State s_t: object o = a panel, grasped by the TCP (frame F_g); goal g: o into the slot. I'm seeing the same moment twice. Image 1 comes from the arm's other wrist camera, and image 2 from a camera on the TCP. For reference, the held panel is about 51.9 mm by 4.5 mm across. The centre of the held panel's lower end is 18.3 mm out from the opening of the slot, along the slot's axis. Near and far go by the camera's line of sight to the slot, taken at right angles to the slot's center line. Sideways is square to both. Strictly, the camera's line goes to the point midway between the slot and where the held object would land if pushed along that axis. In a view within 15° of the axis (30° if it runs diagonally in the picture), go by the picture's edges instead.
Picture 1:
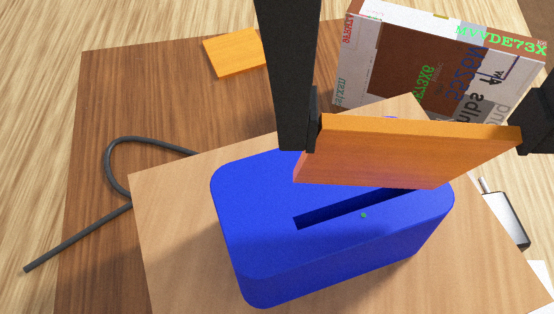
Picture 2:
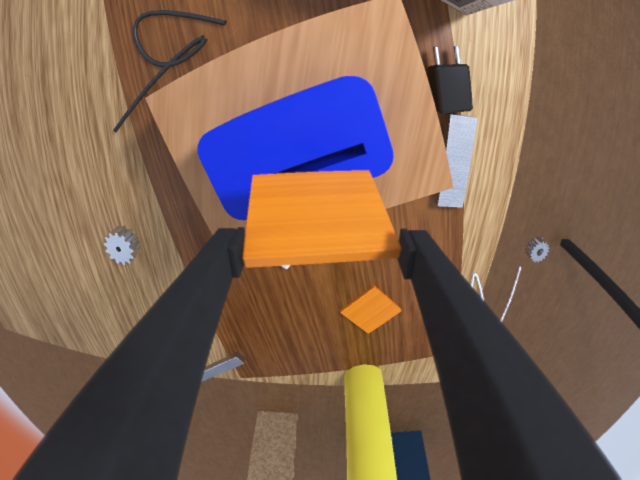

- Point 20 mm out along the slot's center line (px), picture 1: [365, 178]
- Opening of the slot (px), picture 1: [357, 203]
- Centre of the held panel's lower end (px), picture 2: [311, 176]
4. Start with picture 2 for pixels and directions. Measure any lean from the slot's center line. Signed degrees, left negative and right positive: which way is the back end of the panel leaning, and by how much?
+8°
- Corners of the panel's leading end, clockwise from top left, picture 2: [252, 174], [369, 170], [368, 178], [253, 183]
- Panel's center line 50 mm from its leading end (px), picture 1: [422, 129]
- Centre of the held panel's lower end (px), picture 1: [363, 180]
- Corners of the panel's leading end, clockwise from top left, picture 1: [293, 170], [431, 178], [432, 190], [292, 182]
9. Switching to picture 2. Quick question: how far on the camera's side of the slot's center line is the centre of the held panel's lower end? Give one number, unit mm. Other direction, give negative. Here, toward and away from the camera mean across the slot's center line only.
0.0
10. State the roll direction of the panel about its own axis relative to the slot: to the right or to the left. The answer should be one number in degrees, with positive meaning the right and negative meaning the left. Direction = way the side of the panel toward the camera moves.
20
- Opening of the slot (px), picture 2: [313, 165]
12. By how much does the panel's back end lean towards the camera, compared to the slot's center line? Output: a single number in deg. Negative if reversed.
-13
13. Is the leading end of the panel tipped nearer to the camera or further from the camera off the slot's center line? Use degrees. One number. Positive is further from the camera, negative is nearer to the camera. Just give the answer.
-13
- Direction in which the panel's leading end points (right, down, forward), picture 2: [-0.10, -0.68, 0.73]
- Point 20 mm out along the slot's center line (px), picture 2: [312, 177]
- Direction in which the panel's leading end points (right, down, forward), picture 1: [-0.10, 0.31, 0.94]
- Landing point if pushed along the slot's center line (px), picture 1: [356, 202]
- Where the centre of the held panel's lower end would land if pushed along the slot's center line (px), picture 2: [313, 165]
